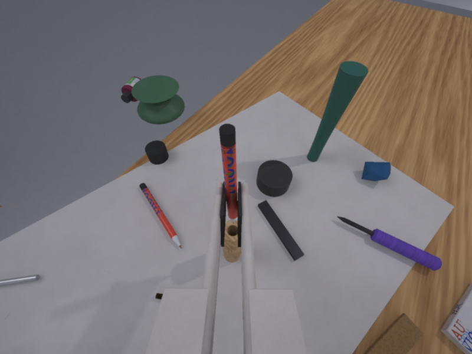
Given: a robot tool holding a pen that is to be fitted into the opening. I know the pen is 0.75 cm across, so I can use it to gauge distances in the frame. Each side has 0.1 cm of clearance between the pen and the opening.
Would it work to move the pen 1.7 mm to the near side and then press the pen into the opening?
No. Tilt the pen's rear end 2.5° right and 2.4° to the near side, pivoting on its bottom. Then make that move, and guide it straight in.
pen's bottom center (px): (233, 223)
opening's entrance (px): (232, 230)
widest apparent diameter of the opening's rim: 12 px
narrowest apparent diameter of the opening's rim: 11 px
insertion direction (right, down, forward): [-0.02, 0.58, 0.81]
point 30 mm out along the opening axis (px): (233, 214)
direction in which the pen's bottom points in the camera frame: [0.02, 0.62, 0.79]
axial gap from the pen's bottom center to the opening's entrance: 10.1 mm
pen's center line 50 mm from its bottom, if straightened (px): (234, 190)
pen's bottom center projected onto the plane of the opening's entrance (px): (233, 228)
